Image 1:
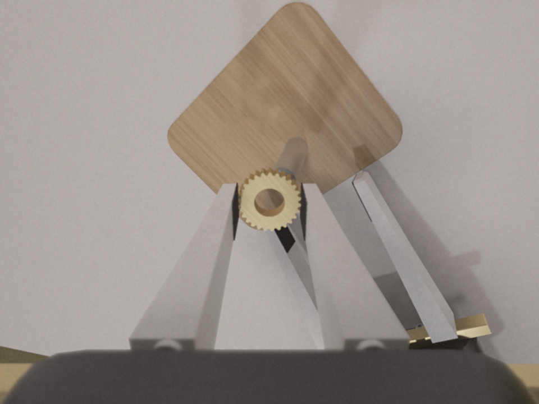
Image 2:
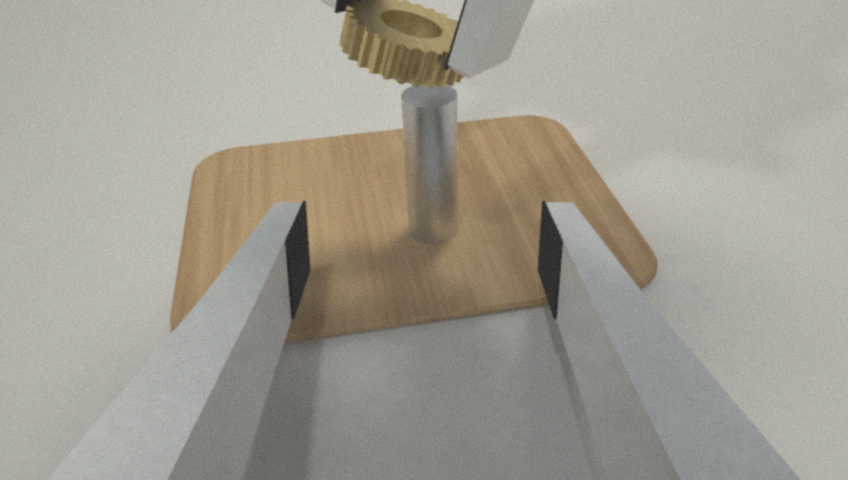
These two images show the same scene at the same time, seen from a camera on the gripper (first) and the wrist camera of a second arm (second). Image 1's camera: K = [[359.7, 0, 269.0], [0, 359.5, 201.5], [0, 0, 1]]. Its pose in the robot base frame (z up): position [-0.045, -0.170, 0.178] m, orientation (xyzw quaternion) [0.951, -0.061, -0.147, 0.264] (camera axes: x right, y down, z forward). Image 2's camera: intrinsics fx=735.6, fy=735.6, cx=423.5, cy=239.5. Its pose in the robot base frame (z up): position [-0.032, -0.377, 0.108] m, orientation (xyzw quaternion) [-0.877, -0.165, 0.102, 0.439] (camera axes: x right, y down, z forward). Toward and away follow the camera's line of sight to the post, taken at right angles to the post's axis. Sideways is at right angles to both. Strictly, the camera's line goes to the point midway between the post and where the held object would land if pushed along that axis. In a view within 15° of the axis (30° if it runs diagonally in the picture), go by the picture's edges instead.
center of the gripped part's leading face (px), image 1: [269, 196]
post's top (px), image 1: [282, 179]
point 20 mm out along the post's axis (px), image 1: [271, 202]
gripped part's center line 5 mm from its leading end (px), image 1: [269, 200]
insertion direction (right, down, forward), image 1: [0.25, -0.52, 0.82]
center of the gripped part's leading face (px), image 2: [402, 57]
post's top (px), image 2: [429, 94]
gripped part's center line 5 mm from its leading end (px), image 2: [408, 34]
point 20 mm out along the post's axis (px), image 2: [426, 3]
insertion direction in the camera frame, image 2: [0.03, 0.80, 0.59]
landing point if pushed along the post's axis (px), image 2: [404, 98]
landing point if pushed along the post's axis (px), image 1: [274, 186]
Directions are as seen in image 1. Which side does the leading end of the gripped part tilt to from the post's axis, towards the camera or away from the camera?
away
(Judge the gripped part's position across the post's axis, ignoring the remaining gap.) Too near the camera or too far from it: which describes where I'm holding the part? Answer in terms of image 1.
Too far from it.
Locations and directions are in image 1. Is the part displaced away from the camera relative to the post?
Yes
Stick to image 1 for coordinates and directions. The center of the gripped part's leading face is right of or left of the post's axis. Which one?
left
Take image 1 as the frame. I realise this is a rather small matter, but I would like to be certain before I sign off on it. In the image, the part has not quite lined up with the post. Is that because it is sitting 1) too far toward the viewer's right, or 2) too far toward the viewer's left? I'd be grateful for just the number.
2
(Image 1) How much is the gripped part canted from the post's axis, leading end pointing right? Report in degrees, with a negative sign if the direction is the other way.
-9.6
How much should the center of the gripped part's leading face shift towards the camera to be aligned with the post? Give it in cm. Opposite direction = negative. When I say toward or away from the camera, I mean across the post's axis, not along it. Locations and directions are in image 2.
-0.12
